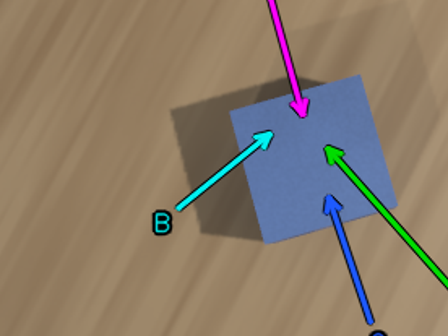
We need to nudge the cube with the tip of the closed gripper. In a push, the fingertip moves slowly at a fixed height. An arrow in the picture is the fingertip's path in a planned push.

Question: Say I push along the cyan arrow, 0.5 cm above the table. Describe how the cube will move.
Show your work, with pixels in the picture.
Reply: The push goes from (178, 208) to (269, 134).
In the picture, it goes mostly right.
The center of mass is at (316, 162).
The push's line passes above the center of mass.
Pushing right, above the center of mass, turns it clockwise.
Answer: It slides, and turns clockwise by about 25° (seen from above).
